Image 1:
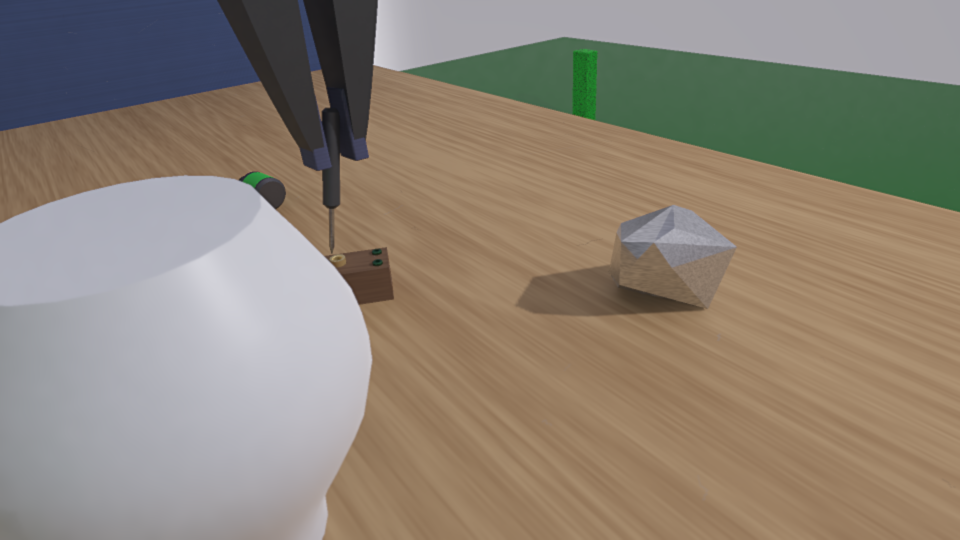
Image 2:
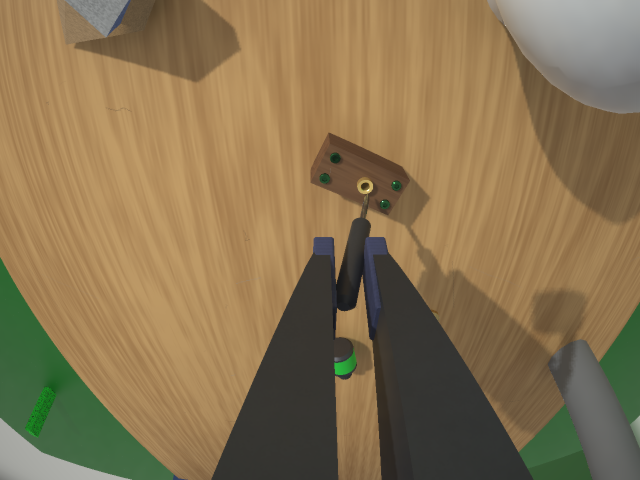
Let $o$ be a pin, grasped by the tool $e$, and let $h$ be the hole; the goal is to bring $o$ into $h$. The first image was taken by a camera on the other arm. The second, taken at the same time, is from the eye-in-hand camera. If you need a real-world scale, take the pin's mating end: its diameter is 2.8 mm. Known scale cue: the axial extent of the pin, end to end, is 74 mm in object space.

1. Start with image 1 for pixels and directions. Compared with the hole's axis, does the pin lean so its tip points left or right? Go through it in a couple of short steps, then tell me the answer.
Tip at (331, 253)
50 mm back along its center line: (331, 157)
If it were straight, that would be at (312, 162)
The difference has a component of 19.7 px right
At about 2.1 px/mm, that's 19.7 / 2.1 = 9.4 mm
Its rear end leans asin(9.4 / 50) = 11° that way, so its tip points left
=> Left

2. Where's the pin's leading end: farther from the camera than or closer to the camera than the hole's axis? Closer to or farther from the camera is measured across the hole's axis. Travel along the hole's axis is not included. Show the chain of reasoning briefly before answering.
Image 1: tip at (331, 253), hole at (337, 258)
Image 2: tip at (367, 194), hole at (365, 186)
Let g be the gap along the axis, d the offset away from image 1's camera, and s the offset to the right in image 1
s ≈ -2.3 mm
In image 1 it looks 2.6 mm out along the axis: 0.89 g + 0.45 d = 2.6
In image 2 it looks 0.1 mm across the axis (right is positive): -0.58 d - 0.81 s = 0.1
Solving: g = 1.4 mm, d = 3.0 mm
=> Farther

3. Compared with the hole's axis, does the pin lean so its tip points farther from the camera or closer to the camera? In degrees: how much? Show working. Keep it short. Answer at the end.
If it were straight, the pin would be seen about 64° from end-on
It's seen about 73° from end-on
Its rear end leans 73 - 64 = 9° farther from the camera, so its tip points closer to the camera
=> 9° closer
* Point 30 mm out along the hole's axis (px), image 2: (373, 217)
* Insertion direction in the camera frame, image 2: [-0.01, -0.57, 0.82]
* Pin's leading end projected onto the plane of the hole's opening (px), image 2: (367, 193)
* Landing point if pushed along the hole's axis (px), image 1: (332, 256)
